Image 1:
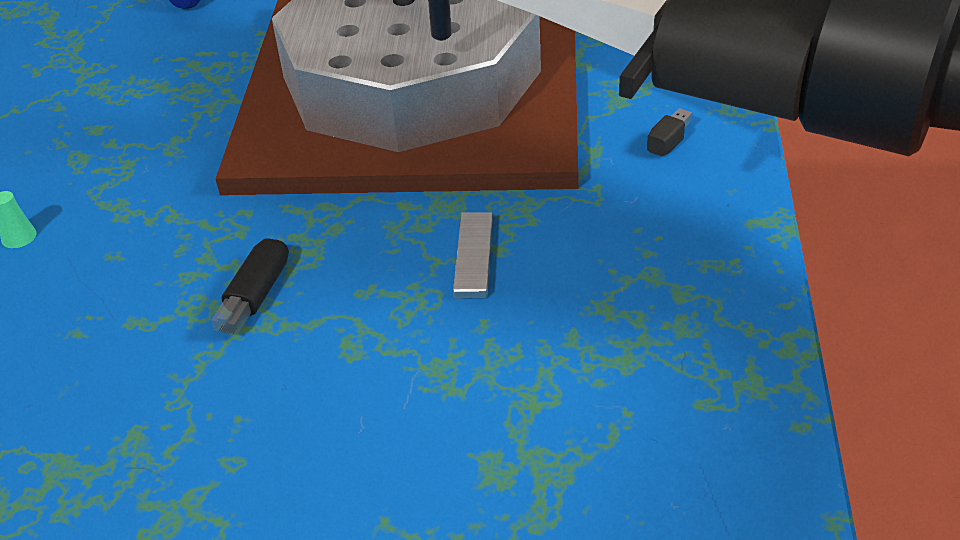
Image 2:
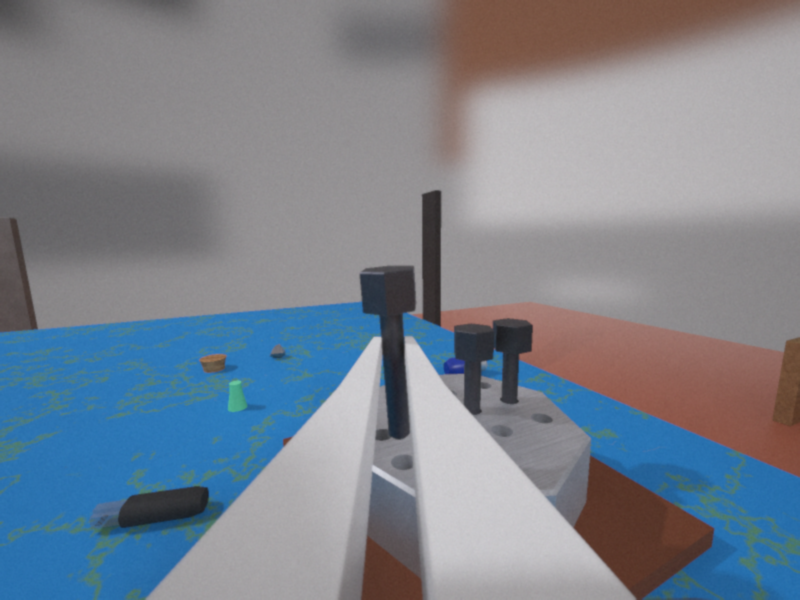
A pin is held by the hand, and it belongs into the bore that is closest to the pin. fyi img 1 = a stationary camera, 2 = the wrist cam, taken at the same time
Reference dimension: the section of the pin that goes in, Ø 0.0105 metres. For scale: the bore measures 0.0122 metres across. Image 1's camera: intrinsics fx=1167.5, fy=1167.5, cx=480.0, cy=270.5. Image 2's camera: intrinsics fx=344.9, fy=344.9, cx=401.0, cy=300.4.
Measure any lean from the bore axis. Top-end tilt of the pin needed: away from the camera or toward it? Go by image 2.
The top end needs tilting 2.8° away from the camera.
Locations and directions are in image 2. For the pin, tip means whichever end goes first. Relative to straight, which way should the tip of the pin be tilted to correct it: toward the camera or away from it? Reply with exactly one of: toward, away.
toward
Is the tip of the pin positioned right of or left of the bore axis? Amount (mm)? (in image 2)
Left, 2 mm
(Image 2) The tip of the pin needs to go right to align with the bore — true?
Yes
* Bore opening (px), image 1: (445, 59)
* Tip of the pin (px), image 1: (441, 36)
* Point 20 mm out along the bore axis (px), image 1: (441, 24)
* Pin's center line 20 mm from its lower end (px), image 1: (439, 2)
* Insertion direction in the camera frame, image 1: [0.06, 0.74, 0.67]
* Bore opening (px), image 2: (403, 461)
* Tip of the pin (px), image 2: (399, 435)
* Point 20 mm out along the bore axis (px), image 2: (402, 423)
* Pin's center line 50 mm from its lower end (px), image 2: (392, 335)
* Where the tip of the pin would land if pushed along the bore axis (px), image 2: (400, 462)
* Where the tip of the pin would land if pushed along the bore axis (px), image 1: (443, 60)
